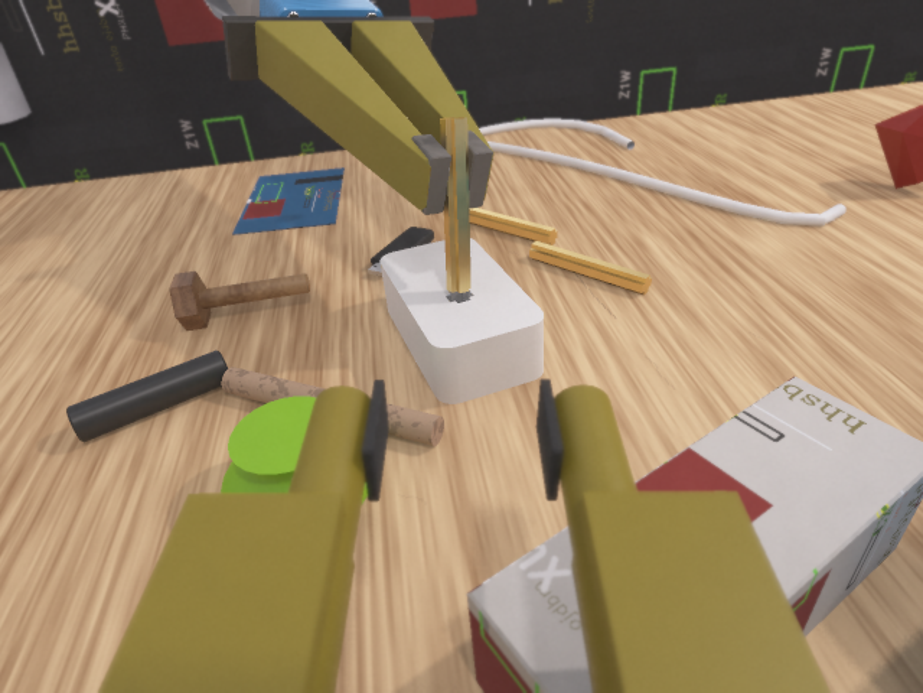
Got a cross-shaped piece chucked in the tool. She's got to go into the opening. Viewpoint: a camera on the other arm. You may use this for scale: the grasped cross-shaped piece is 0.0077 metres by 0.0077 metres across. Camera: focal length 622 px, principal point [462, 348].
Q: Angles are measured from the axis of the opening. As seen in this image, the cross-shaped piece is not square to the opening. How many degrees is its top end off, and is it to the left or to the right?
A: 3 degrees, to the right
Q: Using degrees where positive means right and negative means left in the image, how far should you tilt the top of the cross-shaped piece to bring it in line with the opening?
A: -3°
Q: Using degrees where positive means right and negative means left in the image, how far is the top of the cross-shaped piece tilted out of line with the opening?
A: 3°
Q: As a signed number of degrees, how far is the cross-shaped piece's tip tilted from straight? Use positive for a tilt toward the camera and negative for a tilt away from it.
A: +11°
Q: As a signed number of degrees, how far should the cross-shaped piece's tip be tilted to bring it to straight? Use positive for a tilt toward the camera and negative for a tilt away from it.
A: -11°
